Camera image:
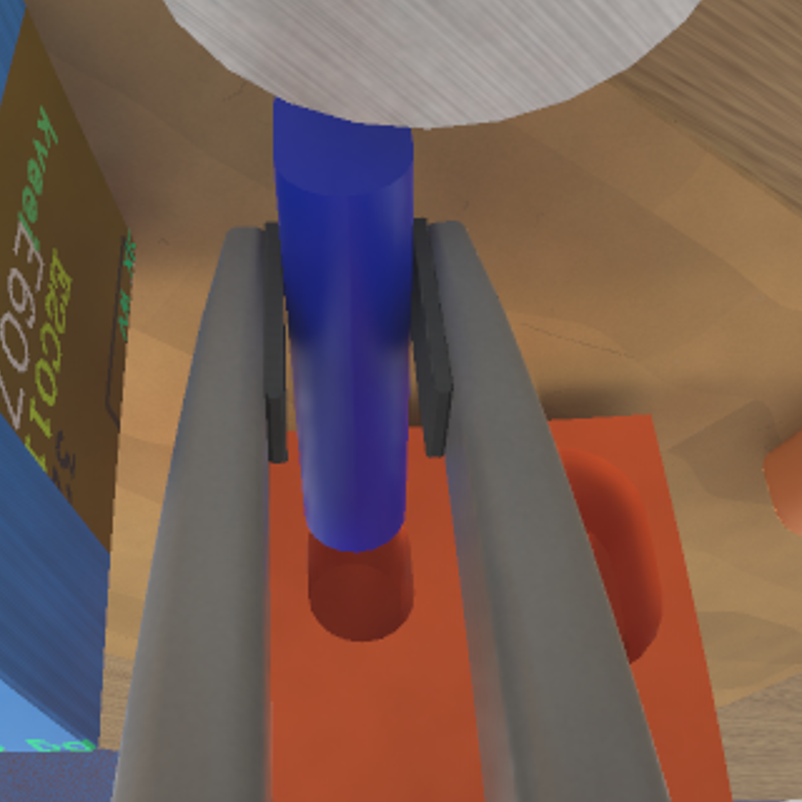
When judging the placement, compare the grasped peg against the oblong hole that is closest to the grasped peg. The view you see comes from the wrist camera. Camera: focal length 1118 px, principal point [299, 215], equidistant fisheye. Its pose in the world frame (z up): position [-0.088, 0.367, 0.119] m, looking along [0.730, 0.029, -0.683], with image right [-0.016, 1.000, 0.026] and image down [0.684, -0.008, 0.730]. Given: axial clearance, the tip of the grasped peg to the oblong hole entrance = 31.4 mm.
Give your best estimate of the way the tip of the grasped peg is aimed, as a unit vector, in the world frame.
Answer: [0.99, 0.07, 0.11]
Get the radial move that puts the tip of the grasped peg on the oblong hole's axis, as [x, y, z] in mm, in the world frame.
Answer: [-0.1, 2.0, -0.6]
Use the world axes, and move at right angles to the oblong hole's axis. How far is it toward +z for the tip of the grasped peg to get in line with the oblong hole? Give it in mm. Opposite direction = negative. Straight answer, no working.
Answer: -0.6
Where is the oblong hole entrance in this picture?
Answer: [360, 570]
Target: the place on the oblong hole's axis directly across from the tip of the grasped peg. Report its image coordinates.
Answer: [366, 481]
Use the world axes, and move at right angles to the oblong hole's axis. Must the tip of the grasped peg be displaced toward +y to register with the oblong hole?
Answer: Yes
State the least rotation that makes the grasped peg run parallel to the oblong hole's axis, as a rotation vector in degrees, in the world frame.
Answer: [0, 6, -2]
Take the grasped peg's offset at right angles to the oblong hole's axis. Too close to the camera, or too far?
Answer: Too close.
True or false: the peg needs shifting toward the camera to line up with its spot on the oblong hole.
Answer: False
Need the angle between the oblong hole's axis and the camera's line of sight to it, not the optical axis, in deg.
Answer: 25
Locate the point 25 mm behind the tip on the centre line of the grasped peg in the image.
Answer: [350, 373]
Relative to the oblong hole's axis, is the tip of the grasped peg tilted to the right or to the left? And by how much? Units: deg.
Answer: 3° right
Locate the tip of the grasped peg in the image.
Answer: [353, 485]
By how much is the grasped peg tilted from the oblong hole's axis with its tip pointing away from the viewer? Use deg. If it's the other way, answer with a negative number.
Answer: -6
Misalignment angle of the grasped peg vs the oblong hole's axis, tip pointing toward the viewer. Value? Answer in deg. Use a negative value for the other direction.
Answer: +6
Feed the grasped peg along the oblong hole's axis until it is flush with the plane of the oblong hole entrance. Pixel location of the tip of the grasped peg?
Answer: [348, 573]
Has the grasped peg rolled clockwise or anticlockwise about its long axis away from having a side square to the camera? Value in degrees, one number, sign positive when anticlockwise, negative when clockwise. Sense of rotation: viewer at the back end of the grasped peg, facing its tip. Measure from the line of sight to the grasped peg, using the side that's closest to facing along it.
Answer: +2
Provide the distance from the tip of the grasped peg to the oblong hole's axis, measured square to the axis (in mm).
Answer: 2.1
